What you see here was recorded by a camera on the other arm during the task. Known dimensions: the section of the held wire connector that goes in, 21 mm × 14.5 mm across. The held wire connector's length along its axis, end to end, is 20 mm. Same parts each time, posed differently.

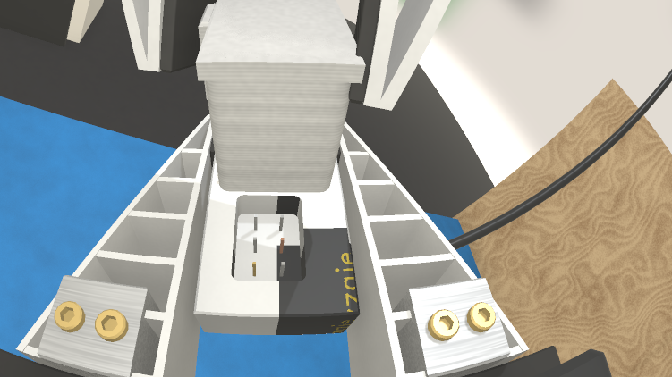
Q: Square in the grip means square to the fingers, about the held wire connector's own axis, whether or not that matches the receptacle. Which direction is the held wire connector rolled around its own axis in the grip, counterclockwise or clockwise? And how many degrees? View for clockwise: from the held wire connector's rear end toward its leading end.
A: 15 degrees counterclockwise

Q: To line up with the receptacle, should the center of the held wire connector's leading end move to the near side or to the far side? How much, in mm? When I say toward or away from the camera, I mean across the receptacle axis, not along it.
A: 0.1 mm to the far side

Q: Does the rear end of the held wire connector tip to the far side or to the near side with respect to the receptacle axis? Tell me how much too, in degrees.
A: 0 degrees

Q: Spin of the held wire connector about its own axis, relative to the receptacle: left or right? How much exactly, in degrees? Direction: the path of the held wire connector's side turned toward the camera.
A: 0 degrees

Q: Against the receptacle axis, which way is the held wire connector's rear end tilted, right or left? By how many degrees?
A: 0 degrees

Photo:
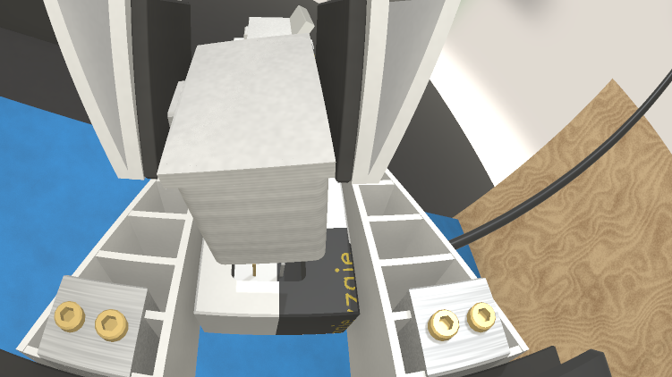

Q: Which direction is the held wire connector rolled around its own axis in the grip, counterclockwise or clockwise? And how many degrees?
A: 0 degrees

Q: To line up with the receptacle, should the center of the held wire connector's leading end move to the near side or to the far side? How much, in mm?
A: 7.6 mm to the far side

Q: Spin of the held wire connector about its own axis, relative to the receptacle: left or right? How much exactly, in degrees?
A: 0 degrees

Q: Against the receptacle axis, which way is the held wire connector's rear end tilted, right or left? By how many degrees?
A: 8 degrees left

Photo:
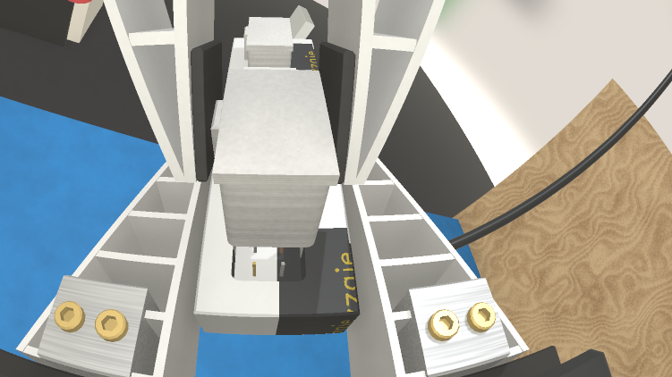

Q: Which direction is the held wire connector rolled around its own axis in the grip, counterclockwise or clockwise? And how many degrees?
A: 0 degrees

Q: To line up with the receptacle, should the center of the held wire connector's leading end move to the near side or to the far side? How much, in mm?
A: 0.0 mm

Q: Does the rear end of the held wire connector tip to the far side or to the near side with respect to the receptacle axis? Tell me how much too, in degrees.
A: 0 degrees

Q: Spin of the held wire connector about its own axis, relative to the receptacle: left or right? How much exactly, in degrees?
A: 0 degrees

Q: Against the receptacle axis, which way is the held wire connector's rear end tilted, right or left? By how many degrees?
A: 0 degrees

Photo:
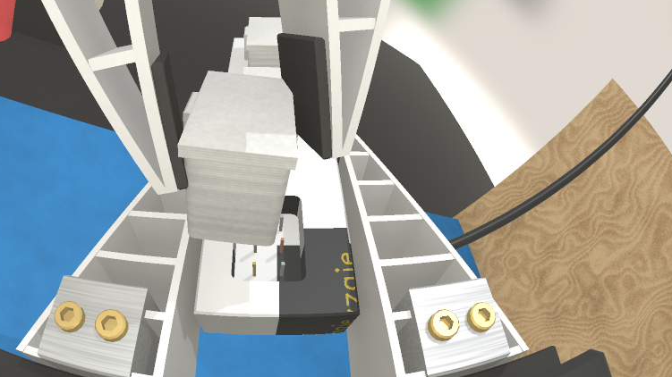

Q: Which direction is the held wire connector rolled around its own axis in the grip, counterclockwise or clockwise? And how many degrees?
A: 17 degrees clockwise

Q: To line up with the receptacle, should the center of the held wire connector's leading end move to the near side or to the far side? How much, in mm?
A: 0.5 mm to the near side

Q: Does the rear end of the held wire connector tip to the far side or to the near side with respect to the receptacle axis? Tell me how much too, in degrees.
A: 9 degrees to the far side

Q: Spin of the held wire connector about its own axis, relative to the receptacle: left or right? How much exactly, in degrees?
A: 2 degrees left

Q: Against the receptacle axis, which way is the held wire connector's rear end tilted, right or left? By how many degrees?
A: 6 degrees right

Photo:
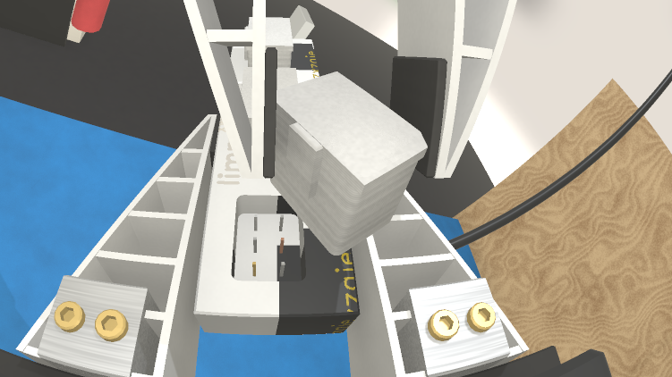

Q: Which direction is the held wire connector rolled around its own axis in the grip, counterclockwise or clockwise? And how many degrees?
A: 32 degrees counterclockwise

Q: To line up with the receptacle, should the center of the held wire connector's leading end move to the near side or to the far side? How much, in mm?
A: 2.6 mm to the near side

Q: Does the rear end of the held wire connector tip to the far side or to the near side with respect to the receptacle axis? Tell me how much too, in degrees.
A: 3 degrees to the far side

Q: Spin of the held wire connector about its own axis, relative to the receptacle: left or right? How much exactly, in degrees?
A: 32 degrees right

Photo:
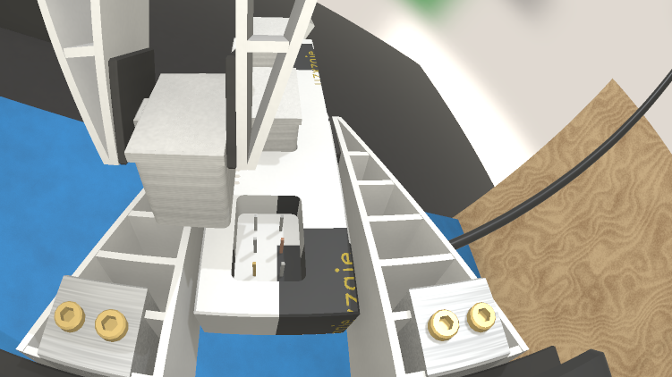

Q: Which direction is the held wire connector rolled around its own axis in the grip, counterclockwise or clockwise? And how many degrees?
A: 0 degrees

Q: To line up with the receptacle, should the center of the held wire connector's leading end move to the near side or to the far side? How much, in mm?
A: 8.0 mm to the near side

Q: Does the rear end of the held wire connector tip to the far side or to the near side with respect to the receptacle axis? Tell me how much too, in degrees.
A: 3 degrees to the far side

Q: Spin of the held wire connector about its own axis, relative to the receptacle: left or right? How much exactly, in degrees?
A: 0 degrees

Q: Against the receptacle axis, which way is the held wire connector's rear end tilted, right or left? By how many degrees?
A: 1 degree right

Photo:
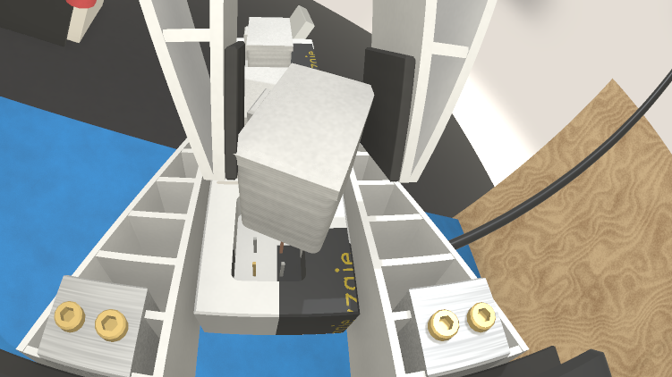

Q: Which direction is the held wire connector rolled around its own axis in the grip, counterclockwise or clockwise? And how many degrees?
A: 25 degrees clockwise

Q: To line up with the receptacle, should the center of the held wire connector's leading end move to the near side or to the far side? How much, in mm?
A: 1.4 mm to the near side

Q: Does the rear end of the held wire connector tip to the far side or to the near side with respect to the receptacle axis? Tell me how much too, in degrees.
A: 2 degrees to the near side

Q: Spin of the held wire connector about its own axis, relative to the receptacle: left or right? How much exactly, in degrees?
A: 25 degrees left

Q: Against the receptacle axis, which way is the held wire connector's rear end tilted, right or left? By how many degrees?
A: 1 degree left

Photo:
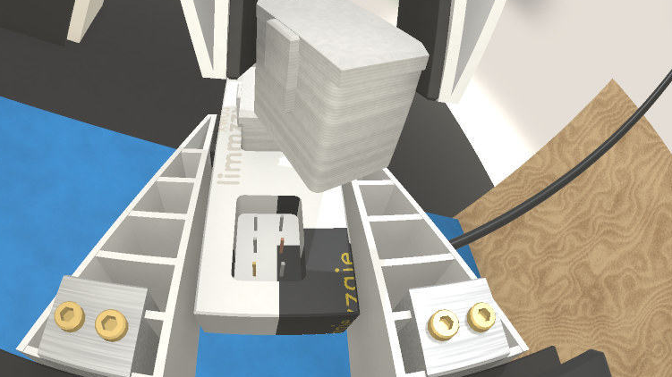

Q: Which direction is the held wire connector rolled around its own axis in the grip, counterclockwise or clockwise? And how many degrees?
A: 32 degrees counterclockwise

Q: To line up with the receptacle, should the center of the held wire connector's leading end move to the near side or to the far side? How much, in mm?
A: 3.8 mm to the near side

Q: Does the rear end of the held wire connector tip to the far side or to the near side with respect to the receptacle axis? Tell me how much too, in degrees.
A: 3 degrees to the far side

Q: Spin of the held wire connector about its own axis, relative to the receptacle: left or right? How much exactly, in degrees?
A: 25 degrees right

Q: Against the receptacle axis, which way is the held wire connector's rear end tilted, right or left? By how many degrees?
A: 1 degree right
